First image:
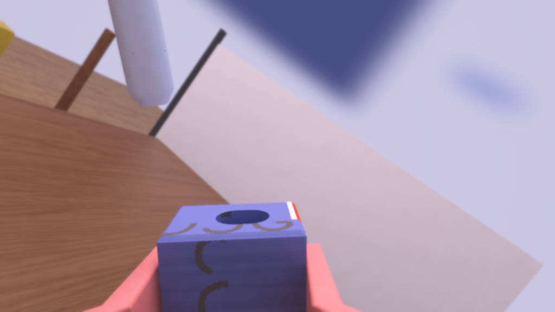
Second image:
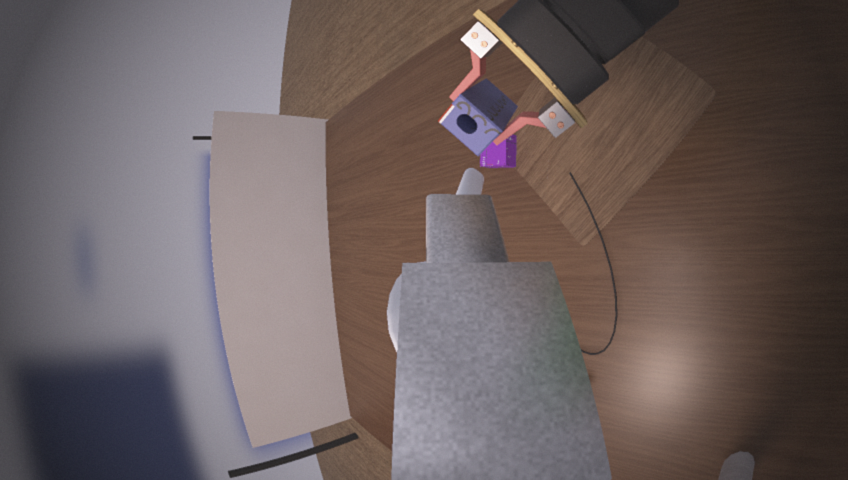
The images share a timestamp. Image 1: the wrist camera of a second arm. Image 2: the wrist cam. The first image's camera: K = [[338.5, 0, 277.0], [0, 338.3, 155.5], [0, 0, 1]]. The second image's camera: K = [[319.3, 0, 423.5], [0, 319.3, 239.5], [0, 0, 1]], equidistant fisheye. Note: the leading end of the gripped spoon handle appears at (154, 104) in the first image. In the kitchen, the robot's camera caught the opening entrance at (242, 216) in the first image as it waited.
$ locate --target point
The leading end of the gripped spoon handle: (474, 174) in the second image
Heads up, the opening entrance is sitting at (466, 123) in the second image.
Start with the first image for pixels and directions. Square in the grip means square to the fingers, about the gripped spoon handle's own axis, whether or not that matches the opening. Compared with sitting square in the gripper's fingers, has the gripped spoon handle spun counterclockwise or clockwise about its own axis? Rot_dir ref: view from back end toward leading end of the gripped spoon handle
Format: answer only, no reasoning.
Clockwise
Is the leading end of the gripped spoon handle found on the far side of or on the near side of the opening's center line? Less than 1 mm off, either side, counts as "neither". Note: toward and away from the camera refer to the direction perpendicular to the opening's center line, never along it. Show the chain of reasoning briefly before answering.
The first image: leading end at (154, 104), opening at (242, 216)
The second image: leading end at (474, 174), opening at (466, 123)
Let g be the gap along the axis, d the offset away from the first image's camera, and s the offset to the right in the first image
s ≈ -22.0 mm
In the first image it looks 32.3 mm out along the axis: 0.94 g + 0.33 d + 0.04 s = 32.3
In the second image it looks 17.2 mm out along the axis: 0.38 g + 0.9 d + 0.23 s = 17.2
Solving: g = 31.2 mm, d = 11.5 mm
Answer: Far side
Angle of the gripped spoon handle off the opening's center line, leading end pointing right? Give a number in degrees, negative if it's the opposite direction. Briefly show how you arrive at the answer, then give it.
Leading end at (154, 104)
20 mm back along its center line: (139, 28)
If it were straight, that would be at (148, 30)
The difference has a component of 7.9 px left
At about 3.99 px/mm, that's 7.9 / 3.99 = 2.0 mm
Its back end leans asin(2.0 / 20) = 6° that way, so its leading end points right
Answer: 6
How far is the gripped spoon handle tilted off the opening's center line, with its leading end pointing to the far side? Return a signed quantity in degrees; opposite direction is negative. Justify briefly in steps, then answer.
If it were straight, the gripped spoon handle would be seen about 89° from end-on
It's seen about 82° from end-on
Its back end leans 89 - 82 = 7° to the near side, so its leading end points to the far side
Answer: 7
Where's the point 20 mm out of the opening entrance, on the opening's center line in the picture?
(239, 145)
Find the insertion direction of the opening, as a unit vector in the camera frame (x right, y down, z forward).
[0.02, 0.99, 0.17]
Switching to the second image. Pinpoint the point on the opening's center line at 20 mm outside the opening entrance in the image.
(457, 132)
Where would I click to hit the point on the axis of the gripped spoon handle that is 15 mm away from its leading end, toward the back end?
(471, 184)
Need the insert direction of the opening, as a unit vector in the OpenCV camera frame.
[0.38, -0.57, 0.73]
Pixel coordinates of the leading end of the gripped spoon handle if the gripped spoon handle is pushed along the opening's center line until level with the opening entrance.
(486, 155)
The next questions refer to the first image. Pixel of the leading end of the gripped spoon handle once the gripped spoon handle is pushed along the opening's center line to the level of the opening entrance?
(163, 211)
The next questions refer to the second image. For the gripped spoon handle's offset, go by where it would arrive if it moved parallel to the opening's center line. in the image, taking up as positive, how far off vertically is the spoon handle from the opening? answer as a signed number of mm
-19.9 mm
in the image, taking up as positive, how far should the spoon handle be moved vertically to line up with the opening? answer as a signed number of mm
+19.9 mm
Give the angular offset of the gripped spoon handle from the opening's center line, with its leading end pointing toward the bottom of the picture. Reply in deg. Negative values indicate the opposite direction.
4
